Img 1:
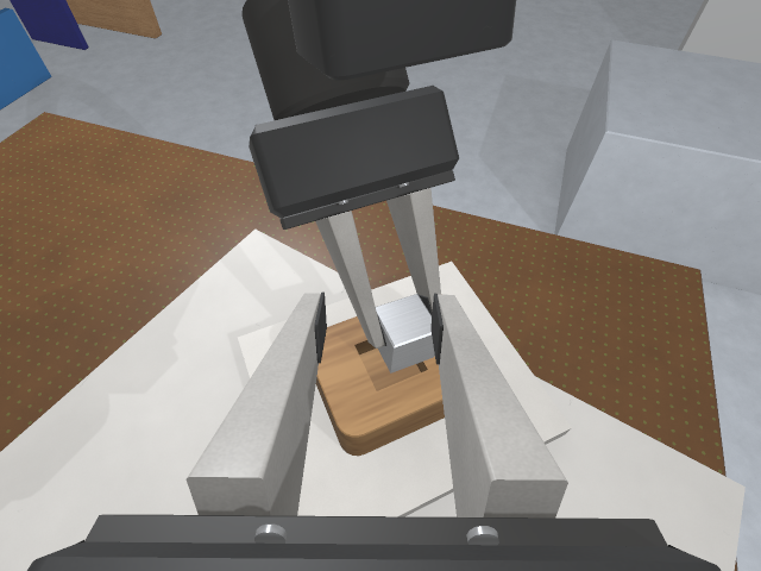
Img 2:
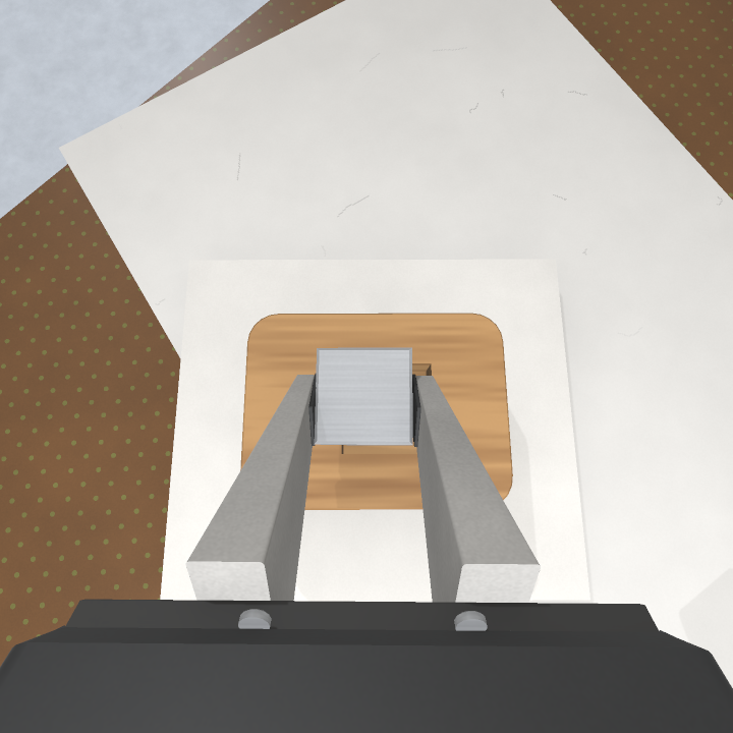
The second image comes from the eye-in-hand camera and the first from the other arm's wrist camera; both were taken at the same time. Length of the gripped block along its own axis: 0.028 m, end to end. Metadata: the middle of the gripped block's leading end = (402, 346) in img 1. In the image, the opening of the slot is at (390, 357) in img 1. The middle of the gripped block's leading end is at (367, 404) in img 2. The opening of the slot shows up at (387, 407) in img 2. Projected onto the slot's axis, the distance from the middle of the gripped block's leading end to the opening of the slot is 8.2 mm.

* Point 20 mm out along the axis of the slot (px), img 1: (391, 340)
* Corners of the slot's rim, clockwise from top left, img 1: (354, 344), (403, 326), (428, 369), (376, 391)
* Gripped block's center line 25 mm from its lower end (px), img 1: (405, 322)
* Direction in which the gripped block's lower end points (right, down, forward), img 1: [-0.05, 0.65, 0.76]
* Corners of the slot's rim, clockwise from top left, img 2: (342, 363), (431, 363), (434, 453), (341, 454)
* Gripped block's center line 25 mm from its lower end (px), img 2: (364, 396)
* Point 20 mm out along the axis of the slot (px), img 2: (390, 400)
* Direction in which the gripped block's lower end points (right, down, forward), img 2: [0.05, 0.18, 0.98]
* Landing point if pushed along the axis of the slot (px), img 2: (367, 407)
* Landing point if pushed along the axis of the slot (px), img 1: (401, 353)
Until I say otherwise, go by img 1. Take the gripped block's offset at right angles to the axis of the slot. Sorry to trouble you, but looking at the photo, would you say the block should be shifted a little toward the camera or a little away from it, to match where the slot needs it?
toward
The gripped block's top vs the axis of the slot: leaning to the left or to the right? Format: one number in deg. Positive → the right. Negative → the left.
+1
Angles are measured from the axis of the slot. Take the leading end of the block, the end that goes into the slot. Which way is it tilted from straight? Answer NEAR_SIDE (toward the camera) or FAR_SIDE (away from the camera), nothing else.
NEAR_SIDE
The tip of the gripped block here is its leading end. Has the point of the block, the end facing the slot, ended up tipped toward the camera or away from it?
Toward the camera
